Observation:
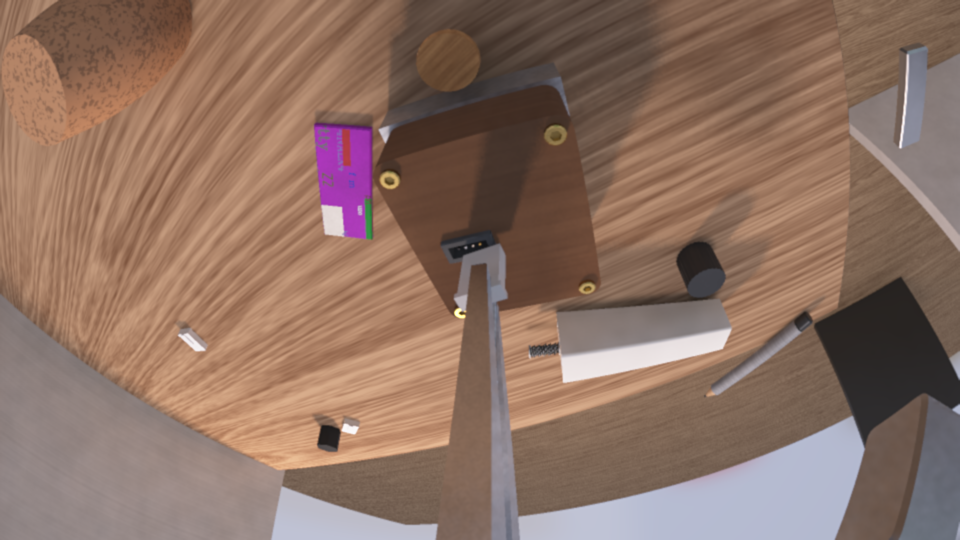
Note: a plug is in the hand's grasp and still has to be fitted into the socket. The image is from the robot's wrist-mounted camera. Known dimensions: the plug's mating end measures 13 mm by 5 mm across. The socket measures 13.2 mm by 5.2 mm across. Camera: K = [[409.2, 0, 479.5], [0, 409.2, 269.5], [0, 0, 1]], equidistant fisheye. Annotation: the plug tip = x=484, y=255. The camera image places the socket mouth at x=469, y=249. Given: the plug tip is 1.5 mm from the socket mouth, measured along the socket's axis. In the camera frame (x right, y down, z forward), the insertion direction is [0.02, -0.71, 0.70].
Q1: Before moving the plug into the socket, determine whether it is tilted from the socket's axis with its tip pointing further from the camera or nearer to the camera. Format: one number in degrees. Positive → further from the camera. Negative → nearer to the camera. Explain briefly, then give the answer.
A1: If it were straight, the plug would be seen about 44° from end-on
It's seen about 34° from end-on
Its tail end leans 44 - 34 = 10° nearer to the camera, so its tip points further from the camera
Answer: 10
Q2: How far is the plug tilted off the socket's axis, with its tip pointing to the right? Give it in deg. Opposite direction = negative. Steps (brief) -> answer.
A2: Tip at x=484, y=255
10 mm back along its center line: x=482, y=273
If it were straight, that would be at x=484, y=277
The difference has a component of 1.5 px to the left
At about 3.21 px/mm, that's 1.5 / 3.21 = 0.5 mm
Its tail end leans asin(0.5 / 10) = 3° that way, so its tip points to the right
Answer: 3
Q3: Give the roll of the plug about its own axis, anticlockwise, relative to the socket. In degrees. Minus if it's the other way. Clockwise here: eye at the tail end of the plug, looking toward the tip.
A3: 6
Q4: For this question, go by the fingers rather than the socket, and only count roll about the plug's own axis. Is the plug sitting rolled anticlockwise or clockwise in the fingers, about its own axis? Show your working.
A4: Across its tip, its midline runs from x=466, y=260 to x=502, y=249
Square in the fingers, that would run from x=465, y=257 to x=503, y=252
So it's rolled about 13° anticlockwise
Answer: Anticlockwise
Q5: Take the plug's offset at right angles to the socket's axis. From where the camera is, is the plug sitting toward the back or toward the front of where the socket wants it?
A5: back
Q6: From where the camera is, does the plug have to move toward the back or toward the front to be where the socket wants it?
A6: front
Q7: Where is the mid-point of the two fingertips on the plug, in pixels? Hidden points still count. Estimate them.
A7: x=486, y=285
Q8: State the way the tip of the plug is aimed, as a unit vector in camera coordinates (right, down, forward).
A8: [0.06, -0.59, 0.81]
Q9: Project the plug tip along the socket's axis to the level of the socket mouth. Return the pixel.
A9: x=484, y=251
